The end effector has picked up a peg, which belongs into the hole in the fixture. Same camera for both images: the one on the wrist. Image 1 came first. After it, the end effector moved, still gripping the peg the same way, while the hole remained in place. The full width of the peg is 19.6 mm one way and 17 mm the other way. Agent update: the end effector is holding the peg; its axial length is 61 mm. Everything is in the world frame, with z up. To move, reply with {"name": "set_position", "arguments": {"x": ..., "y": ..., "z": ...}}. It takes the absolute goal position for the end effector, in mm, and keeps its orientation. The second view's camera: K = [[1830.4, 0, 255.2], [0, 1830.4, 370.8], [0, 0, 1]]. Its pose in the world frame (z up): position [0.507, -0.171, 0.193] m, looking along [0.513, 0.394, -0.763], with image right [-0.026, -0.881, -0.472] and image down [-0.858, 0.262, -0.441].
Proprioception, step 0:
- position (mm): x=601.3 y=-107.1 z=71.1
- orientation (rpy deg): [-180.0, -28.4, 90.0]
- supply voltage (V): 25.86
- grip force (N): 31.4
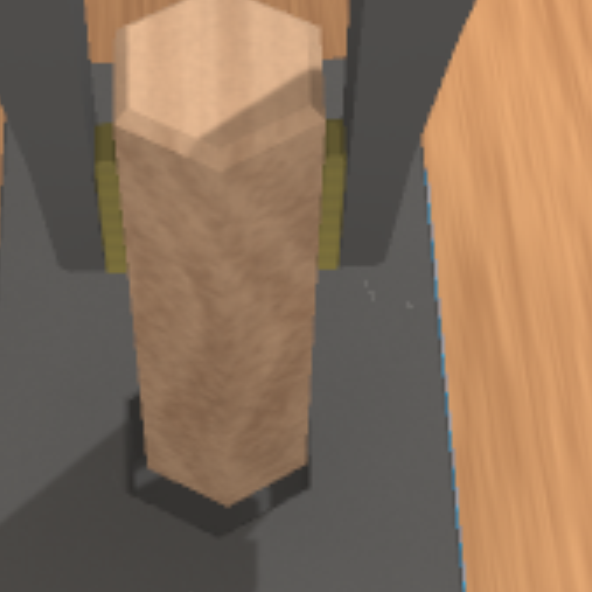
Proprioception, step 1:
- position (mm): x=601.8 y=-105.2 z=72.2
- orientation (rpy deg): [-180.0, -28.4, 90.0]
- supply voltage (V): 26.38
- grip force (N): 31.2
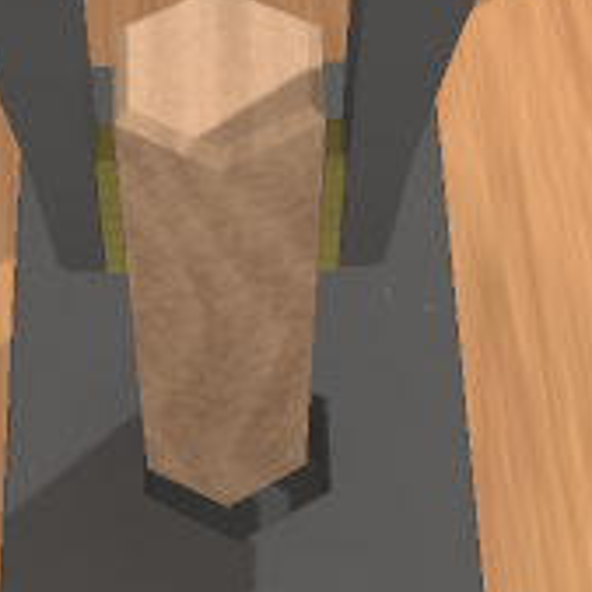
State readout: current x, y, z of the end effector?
x=601.8 y=-105.2 z=72.2
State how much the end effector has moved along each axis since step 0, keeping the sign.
x=0.5 y=1.9 z=1.1
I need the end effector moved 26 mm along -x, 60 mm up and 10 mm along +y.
{"name": "set_position", "arguments": {"x": 575.8, "y": -95.2, "z": 132.2}}
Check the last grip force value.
31.2 N
